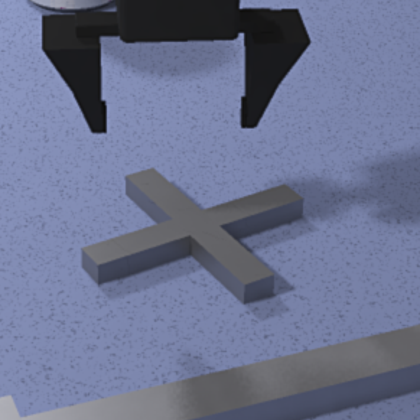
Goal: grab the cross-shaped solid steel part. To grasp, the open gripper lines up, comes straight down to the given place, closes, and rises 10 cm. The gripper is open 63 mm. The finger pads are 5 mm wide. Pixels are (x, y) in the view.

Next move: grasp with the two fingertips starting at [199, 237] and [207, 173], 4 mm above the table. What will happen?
A finger hits the cross-shaped solid steel part on the way in.
